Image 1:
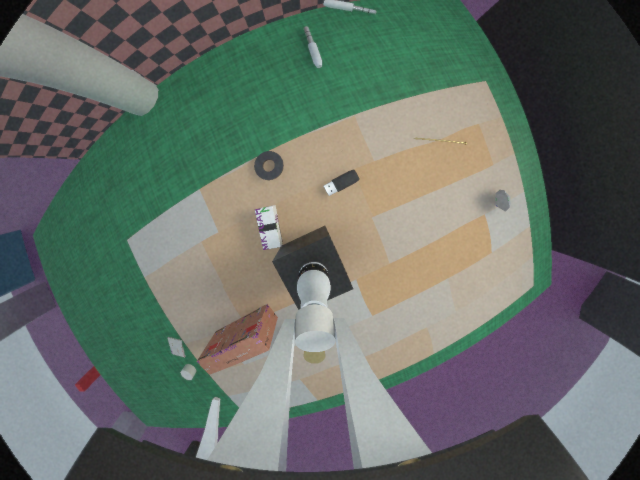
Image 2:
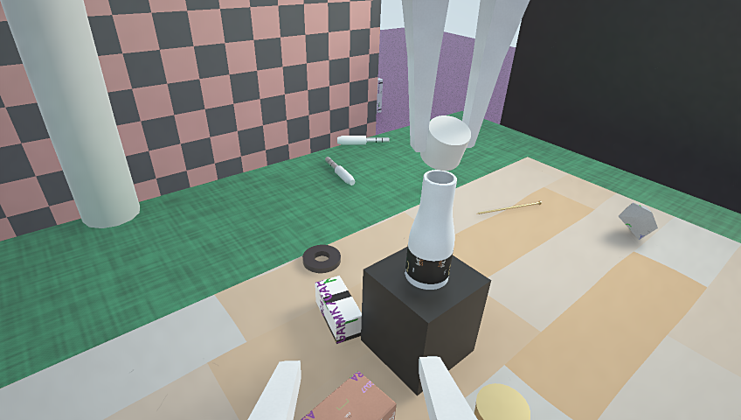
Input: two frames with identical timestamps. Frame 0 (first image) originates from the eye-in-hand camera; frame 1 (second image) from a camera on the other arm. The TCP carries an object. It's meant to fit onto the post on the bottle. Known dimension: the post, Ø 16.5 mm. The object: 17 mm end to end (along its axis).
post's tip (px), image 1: [314, 313]
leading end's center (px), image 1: [314, 316]
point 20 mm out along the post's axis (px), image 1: [314, 332]
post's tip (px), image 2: [440, 177]
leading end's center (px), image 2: [439, 156]
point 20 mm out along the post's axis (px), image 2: [445, 139]
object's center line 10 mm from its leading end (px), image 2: [445, 141]
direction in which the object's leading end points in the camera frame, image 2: [-0.14, 0.61, 0.78]
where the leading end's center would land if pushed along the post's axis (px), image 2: [437, 173]
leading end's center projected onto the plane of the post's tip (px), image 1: [314, 307]
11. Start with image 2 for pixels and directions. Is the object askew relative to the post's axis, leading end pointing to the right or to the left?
left
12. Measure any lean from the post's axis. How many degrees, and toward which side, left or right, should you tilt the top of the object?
10 degrees, left
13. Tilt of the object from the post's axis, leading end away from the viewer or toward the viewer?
away
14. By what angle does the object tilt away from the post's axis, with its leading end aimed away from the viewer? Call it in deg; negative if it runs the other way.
18
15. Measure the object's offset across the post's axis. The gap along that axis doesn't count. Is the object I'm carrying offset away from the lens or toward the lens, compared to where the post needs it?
It's offset away from the lens.
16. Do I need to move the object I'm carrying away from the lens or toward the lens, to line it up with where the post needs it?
I need to move it toward the lens.
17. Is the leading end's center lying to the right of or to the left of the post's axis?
left
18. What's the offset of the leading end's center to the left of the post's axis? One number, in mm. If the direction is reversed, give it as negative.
1.5
